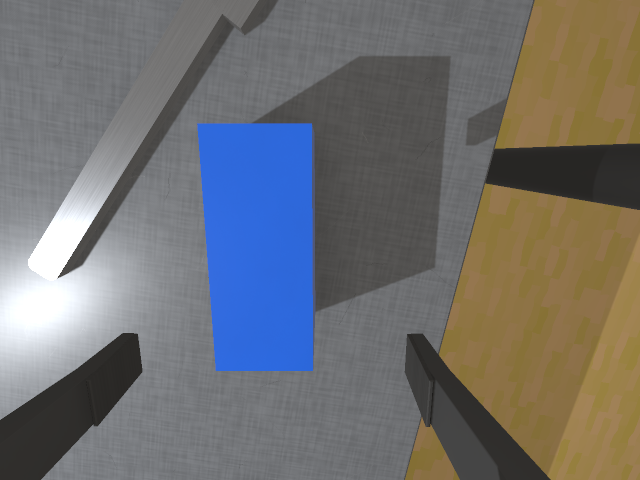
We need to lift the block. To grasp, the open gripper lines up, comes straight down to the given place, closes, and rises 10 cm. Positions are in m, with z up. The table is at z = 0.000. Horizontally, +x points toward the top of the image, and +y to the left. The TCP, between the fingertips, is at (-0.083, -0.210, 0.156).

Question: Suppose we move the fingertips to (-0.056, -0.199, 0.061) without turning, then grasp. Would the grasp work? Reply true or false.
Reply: true
